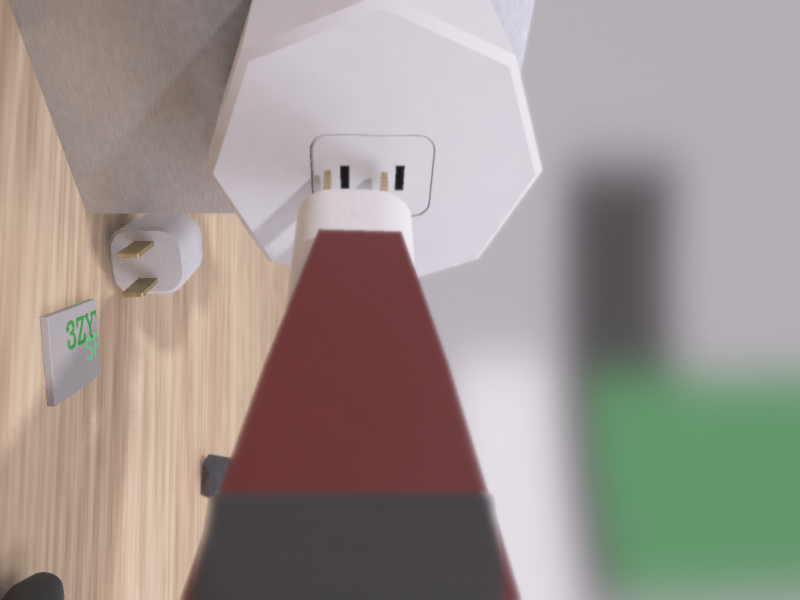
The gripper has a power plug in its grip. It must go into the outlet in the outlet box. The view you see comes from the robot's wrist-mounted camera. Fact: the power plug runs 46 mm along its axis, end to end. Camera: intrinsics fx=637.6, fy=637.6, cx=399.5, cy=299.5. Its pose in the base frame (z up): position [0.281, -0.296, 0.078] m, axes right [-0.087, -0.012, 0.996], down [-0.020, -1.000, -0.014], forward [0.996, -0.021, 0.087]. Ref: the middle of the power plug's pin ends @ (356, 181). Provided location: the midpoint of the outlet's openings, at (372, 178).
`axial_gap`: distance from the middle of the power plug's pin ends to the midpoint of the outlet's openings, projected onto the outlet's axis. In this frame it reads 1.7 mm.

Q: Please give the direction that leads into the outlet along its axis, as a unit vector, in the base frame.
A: [0.72, 0.69, 0.00]

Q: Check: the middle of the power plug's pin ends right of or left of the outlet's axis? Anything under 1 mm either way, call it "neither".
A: Left

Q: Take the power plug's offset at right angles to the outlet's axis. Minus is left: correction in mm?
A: 4 mm

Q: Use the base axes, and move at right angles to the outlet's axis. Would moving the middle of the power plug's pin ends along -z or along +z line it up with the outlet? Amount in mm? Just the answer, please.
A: +z, 4 mm

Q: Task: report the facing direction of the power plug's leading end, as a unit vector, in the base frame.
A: [0.69, 0.72, 0.04]

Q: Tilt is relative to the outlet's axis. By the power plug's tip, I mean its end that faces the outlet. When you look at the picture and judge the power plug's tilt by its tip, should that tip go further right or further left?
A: The tip should go further left.

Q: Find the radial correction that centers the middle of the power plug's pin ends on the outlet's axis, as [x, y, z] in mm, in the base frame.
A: [0.2, -0.3, 3.8]

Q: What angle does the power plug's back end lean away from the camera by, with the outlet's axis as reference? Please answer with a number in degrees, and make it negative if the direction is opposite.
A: 3

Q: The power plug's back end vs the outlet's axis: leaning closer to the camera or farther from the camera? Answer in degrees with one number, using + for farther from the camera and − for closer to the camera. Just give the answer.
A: 3
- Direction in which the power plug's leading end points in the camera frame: [-0.03, -0.74, 0.67]
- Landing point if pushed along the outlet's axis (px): (355, 176)
